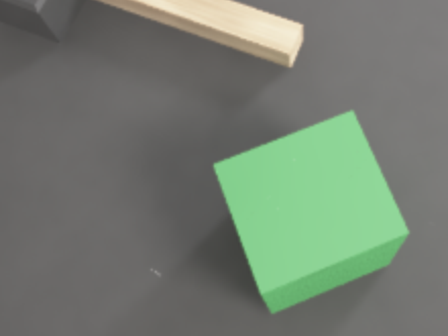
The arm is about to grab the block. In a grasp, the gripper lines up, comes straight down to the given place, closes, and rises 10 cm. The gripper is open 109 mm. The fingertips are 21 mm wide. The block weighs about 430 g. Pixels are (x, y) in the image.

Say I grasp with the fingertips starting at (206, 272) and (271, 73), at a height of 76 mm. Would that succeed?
No.
